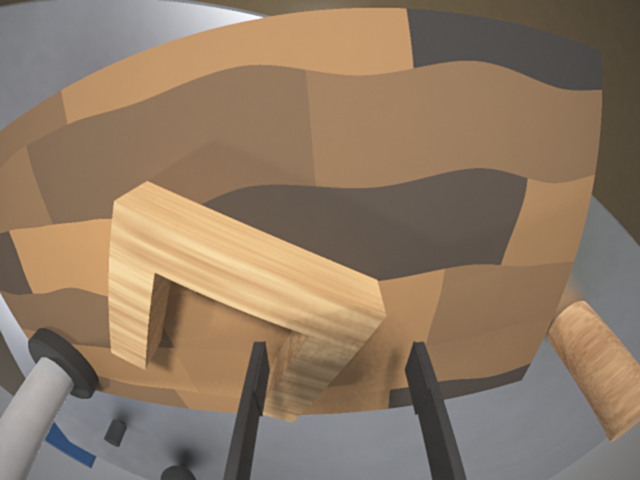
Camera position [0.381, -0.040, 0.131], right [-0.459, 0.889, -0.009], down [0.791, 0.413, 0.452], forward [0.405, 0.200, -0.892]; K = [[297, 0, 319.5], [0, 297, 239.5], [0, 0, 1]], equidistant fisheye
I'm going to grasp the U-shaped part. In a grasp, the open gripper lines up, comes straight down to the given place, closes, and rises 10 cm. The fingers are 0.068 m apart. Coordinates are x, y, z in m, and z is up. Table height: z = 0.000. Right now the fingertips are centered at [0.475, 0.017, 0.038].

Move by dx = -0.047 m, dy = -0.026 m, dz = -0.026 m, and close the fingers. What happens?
A finger hits the U-shaped part on the way in.
